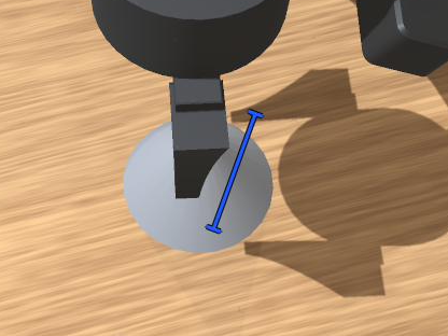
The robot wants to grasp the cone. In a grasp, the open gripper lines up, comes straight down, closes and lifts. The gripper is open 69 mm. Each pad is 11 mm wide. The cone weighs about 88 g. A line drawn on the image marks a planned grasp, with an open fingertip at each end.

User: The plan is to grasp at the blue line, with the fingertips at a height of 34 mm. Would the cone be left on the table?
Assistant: Yes.
